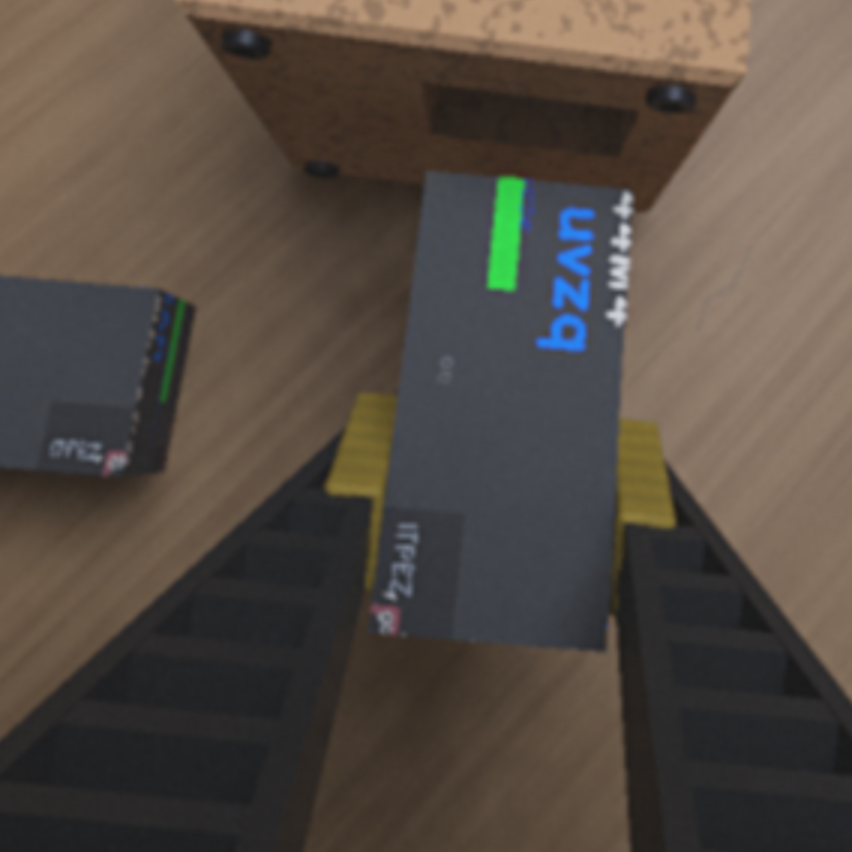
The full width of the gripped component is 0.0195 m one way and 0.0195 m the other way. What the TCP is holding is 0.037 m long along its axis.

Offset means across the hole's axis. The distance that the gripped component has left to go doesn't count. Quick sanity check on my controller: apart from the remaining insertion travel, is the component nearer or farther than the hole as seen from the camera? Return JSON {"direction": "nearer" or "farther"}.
{"direction": "farther"}
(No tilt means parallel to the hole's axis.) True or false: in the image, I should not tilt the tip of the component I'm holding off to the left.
True
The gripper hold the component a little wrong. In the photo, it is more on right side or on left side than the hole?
Right side
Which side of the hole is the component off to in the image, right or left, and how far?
Right, 0.9 mm
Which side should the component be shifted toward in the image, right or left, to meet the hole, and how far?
Left, 0.9 mm
